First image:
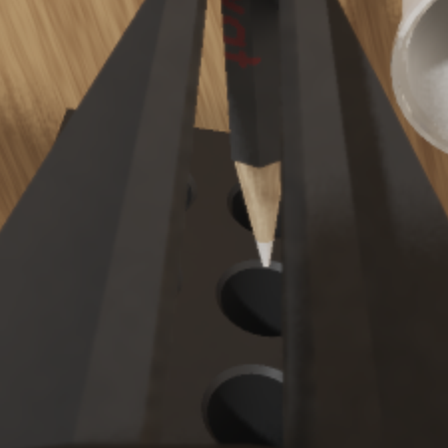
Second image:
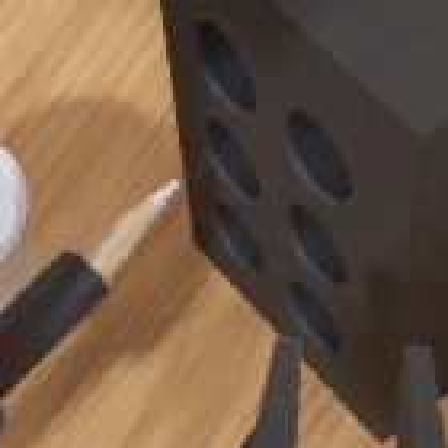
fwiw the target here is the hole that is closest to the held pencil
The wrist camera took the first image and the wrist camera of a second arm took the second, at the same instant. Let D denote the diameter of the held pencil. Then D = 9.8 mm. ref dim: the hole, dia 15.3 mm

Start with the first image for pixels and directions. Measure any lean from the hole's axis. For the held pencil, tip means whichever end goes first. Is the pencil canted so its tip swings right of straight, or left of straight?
Right
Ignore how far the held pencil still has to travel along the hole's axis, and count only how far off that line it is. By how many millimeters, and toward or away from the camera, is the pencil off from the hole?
5.3 mm toward the camera.
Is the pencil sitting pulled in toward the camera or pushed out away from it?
Pulled in toward the camera, 5.3 mm.
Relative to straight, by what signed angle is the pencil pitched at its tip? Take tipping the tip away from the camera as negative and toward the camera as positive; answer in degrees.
+4.4°
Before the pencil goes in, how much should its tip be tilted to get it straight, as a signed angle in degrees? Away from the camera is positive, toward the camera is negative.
+4.4°
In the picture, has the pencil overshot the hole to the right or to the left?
It has overshot to the left.
